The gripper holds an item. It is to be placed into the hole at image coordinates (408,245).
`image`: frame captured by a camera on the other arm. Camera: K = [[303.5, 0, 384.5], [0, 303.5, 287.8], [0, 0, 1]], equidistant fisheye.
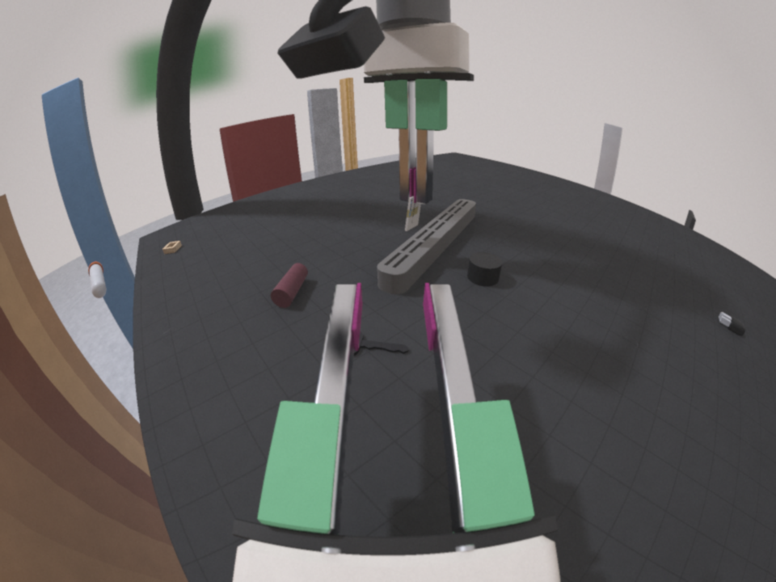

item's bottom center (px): (411, 227)
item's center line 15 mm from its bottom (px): (413, 213)
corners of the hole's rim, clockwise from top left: (400, 250), (413, 240), (416, 240), (404, 251)
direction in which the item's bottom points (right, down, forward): [-0.09, 0.84, 0.53]
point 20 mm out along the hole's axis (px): (408, 226)
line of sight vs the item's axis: 70 degrees
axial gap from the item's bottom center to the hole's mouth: 14 mm
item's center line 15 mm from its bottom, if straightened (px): (411, 213)
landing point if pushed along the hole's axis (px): (411, 241)

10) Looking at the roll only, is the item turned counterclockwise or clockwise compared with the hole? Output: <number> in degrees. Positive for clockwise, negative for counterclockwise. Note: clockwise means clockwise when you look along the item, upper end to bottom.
0

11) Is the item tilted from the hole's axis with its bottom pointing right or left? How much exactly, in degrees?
7 degrees left

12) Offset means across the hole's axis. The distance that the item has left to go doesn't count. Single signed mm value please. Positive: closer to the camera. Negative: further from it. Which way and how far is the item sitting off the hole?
-10

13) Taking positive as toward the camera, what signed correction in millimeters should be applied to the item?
+10 mm
